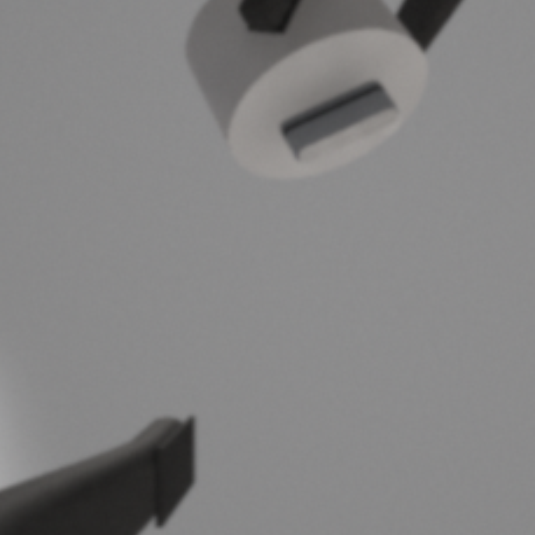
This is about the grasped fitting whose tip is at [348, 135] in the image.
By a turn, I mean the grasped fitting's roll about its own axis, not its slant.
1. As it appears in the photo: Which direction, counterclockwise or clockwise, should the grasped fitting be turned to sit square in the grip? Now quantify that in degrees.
19° counterclockwise
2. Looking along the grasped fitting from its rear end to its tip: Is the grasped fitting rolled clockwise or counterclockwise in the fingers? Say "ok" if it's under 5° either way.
Counterclockwise
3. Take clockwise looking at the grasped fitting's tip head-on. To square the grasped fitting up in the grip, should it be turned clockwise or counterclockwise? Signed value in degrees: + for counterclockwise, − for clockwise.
19
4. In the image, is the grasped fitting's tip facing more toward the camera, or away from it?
Toward
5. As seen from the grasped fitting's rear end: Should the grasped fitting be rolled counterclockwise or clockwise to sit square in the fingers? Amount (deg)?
19° clockwise
